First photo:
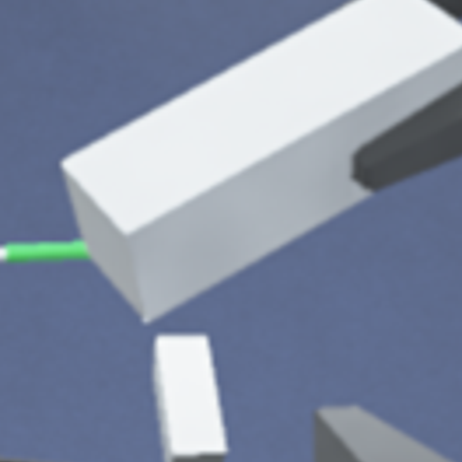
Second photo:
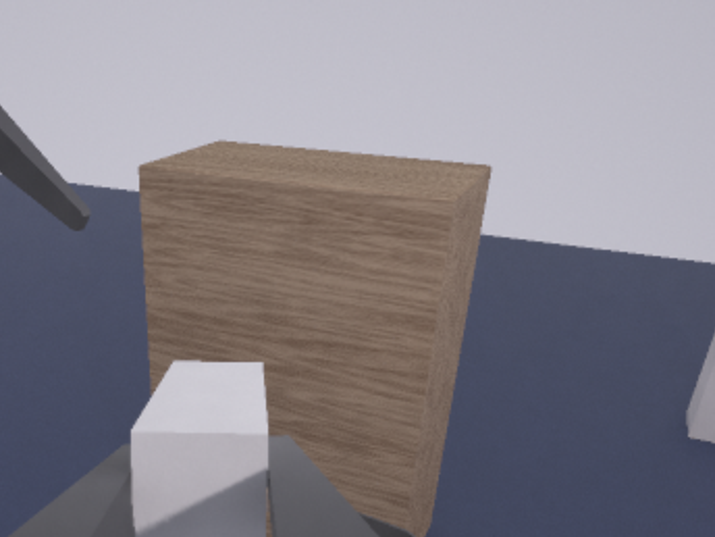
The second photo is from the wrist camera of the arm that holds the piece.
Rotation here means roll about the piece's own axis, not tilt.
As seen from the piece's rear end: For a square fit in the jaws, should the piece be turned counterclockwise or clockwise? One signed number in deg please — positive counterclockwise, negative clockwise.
4.2
